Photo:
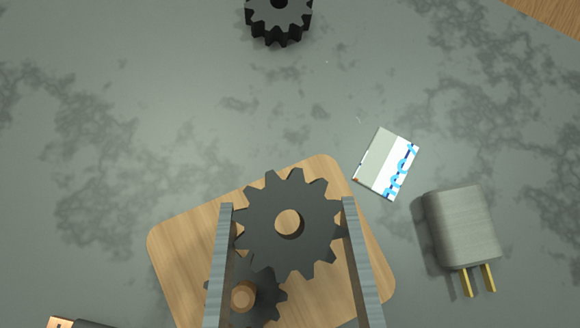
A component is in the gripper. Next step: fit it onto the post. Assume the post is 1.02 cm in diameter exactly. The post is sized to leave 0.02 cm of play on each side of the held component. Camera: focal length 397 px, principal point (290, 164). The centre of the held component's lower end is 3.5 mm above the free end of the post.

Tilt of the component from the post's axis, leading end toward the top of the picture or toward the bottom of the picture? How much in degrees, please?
up, 9°

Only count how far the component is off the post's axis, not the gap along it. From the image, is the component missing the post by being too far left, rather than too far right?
No

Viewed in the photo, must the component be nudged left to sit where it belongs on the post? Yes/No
Yes

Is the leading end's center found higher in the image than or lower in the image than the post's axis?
higher

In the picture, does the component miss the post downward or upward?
It misses upward in the picture.
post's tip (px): (241, 299)
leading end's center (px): (286, 221)
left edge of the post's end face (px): (233, 299)
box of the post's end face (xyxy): [233, 291, 249, 308]
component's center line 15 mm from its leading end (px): (289, 224)
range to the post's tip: 16.3 cm
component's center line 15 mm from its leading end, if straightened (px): (288, 217)
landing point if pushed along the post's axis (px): (285, 221)
